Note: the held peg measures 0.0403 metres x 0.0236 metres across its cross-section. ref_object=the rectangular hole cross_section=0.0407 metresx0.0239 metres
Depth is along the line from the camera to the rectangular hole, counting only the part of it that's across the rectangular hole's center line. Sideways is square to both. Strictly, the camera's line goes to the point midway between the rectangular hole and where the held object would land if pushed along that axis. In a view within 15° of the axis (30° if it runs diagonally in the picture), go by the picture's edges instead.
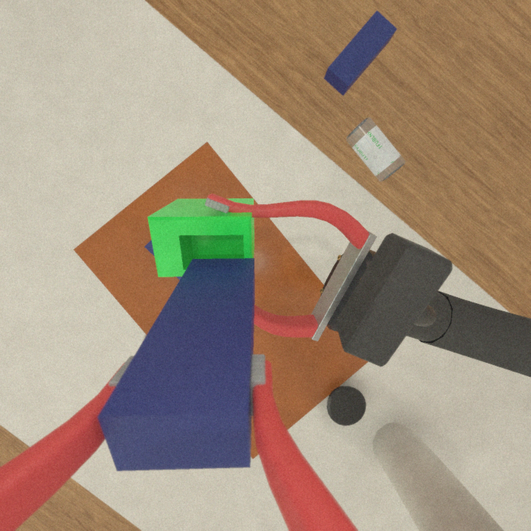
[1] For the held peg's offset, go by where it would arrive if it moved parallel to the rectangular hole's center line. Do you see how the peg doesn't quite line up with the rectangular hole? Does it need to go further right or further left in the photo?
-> It needs to go further left.

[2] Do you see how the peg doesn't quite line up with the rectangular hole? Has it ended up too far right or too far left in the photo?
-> It's ended up too far right.

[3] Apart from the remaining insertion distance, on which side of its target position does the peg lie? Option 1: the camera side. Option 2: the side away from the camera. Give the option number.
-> 2

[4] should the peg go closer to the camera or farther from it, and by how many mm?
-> closer to the camera, 12 mm

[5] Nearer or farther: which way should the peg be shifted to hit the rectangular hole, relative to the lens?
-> Nearer
